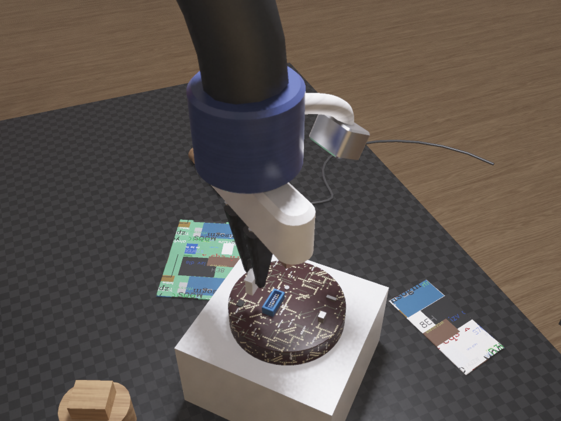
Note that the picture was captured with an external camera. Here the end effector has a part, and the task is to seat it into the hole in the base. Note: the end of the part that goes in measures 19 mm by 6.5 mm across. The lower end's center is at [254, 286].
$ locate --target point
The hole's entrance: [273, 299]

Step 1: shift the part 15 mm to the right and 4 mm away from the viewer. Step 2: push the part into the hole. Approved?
Yes. It's already straight, so go ahead.

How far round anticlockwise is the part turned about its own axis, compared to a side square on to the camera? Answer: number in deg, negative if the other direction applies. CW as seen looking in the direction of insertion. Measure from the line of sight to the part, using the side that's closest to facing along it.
-29

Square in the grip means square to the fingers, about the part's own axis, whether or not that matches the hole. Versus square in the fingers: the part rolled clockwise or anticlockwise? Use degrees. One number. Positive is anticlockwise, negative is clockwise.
32

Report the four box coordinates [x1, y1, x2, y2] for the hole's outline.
[264, 289, 282, 309]

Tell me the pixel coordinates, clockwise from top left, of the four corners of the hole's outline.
[274, 289], [282, 292], [272, 309], [264, 306]

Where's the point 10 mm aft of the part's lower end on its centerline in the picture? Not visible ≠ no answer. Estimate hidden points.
[254, 278]

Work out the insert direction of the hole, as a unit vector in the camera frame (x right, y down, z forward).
[0.00, 0.75, 0.66]

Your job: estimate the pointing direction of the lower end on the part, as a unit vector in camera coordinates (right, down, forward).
[0.00, 0.75, 0.66]

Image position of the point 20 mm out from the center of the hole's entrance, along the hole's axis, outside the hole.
[273, 283]

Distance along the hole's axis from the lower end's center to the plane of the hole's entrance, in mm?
21 mm

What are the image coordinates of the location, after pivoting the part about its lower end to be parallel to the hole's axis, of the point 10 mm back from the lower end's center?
[254, 278]

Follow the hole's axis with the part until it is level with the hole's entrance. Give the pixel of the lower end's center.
[255, 303]

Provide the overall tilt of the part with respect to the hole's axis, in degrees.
0
